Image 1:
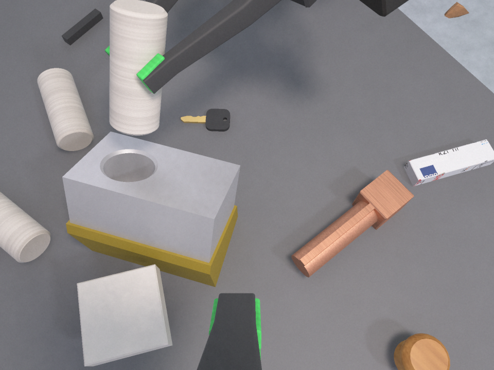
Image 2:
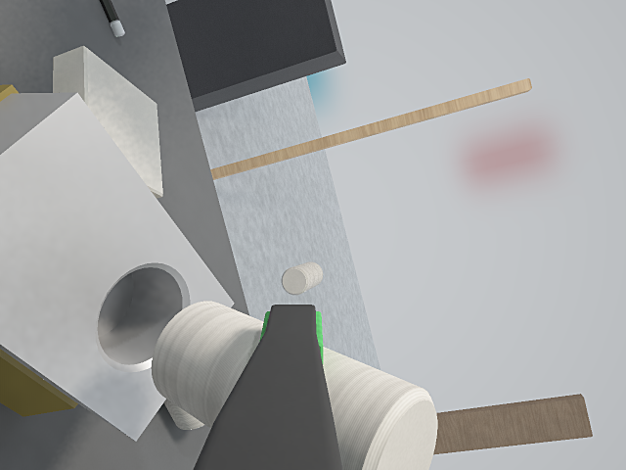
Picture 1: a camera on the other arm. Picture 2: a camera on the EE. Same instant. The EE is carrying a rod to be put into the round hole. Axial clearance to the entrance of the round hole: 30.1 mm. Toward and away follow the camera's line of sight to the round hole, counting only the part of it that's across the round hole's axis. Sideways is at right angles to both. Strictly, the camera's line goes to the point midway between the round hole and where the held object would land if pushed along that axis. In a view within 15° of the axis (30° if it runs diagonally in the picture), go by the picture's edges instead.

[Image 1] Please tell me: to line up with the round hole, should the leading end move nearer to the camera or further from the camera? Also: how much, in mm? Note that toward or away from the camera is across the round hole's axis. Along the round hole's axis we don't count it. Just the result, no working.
3 mm nearer
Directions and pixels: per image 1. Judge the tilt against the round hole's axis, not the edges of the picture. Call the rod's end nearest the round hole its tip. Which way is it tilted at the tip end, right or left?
left
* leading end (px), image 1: (134, 125)
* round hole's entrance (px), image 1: (129, 164)
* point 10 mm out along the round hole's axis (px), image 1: (128, 152)
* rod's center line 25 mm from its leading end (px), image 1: (136, 89)
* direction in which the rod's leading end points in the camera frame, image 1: [-0.19, 0.80, 0.56]
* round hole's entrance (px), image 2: (146, 317)
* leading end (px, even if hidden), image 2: (193, 349)
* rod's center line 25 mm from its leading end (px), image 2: (248, 378)
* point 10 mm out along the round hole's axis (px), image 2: (165, 324)
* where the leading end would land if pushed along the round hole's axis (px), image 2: (134, 323)
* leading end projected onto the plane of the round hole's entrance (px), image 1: (135, 162)
